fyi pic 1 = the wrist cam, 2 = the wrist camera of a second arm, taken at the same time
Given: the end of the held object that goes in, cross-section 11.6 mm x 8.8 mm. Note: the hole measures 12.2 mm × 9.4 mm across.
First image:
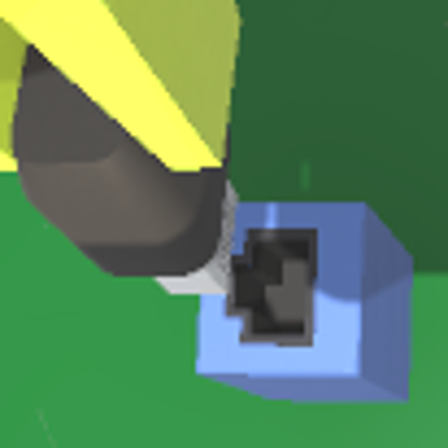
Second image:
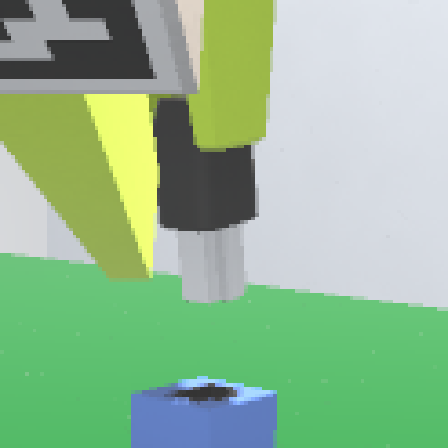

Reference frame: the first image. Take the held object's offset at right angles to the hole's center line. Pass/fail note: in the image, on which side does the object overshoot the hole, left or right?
Left
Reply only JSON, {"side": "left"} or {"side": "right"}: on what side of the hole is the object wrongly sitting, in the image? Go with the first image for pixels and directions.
{"side": "left"}
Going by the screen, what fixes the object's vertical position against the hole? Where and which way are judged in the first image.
Bring it lower
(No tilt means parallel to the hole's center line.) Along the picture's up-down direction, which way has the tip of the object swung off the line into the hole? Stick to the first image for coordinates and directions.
Downward
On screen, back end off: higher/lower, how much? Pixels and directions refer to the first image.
Higher, 9°
